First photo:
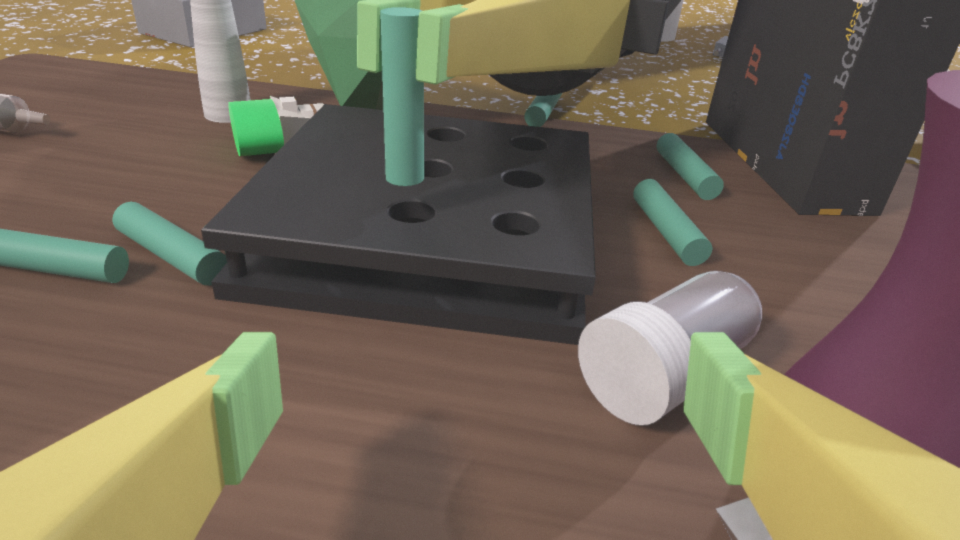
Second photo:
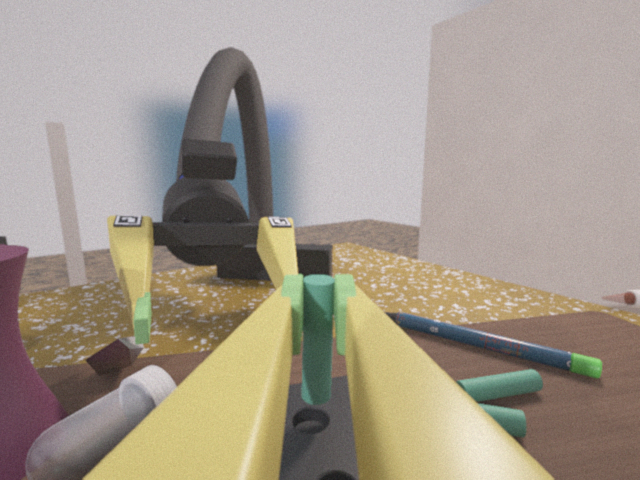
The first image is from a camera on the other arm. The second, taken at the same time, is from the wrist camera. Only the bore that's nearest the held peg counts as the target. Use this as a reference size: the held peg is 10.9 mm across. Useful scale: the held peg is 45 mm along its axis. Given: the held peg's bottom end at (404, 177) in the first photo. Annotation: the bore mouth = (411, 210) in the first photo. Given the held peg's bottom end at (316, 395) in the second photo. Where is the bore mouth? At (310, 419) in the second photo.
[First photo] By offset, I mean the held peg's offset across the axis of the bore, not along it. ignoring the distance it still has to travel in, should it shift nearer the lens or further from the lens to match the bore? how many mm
nearer the lens, 0.8 mm
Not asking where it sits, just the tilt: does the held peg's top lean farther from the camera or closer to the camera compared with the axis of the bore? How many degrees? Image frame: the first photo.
farther, 1°
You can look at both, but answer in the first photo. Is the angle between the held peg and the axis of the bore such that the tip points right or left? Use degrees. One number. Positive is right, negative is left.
1
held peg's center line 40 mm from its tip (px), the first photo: (402, 32)
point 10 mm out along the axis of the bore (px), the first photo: (412, 179)
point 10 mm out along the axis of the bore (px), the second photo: (310, 395)
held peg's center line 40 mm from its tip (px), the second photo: (318, 293)
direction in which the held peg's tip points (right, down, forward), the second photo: [-0.02, 0.98, 0.22]
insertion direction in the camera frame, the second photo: [0.00, 0.98, 0.20]
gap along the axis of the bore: 10.2 mm
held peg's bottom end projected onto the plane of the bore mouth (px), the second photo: (316, 418)
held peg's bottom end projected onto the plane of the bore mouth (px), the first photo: (404, 209)
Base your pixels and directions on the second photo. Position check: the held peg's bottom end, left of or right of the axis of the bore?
right
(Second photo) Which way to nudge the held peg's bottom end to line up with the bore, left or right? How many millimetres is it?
left, 2.2 mm
